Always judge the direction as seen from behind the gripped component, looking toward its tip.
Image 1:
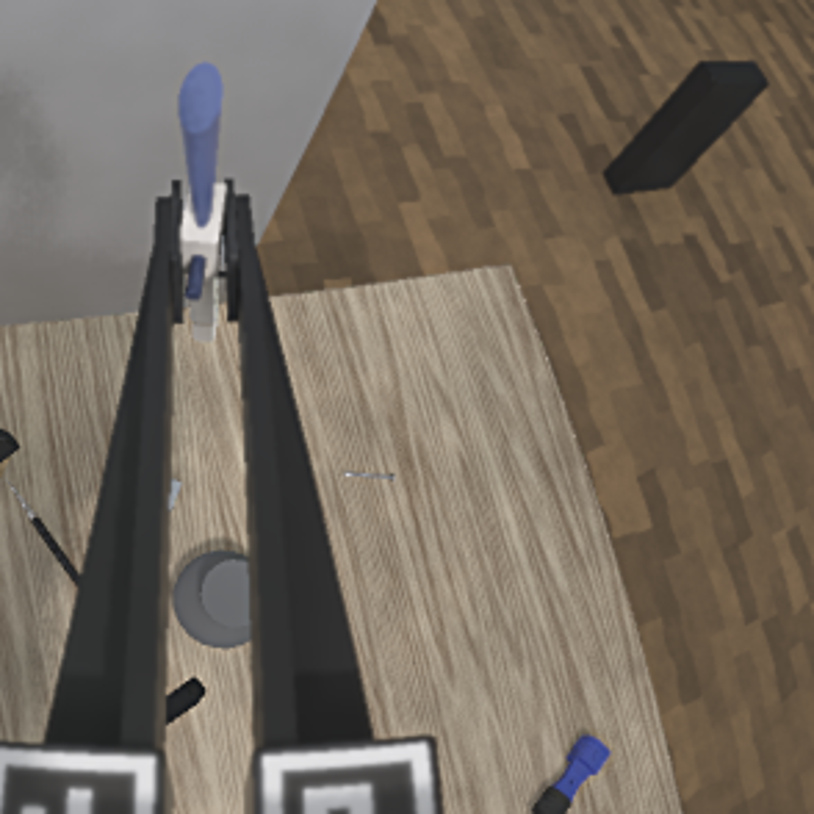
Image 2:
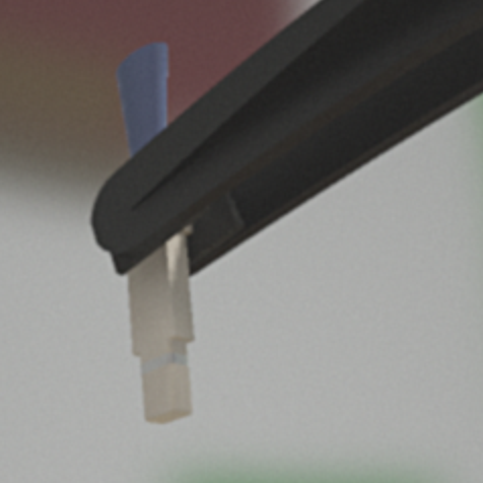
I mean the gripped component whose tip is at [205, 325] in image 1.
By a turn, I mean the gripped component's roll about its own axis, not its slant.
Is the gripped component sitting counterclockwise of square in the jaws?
No
